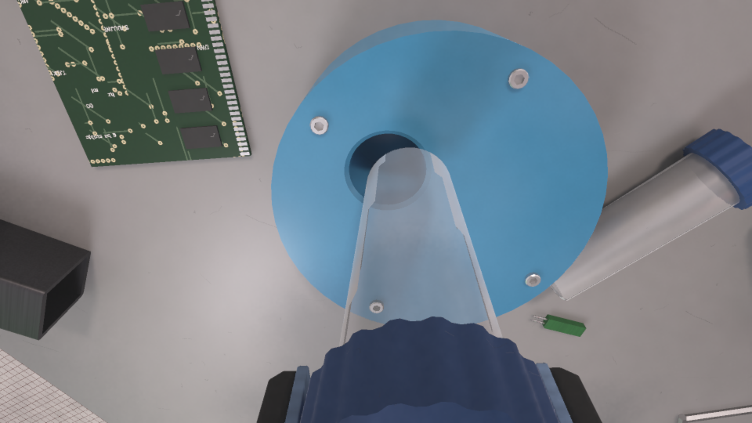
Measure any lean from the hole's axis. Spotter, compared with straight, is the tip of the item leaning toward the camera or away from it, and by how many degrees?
Away from the camera, 3°
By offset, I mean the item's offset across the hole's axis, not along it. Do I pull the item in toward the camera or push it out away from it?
Push it out away from the camera, 1.6 mm.
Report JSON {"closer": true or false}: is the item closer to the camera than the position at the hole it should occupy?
{"closer": true}
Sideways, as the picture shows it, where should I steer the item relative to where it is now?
Further left
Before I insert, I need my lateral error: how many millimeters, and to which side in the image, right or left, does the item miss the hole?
5.7 mm, right
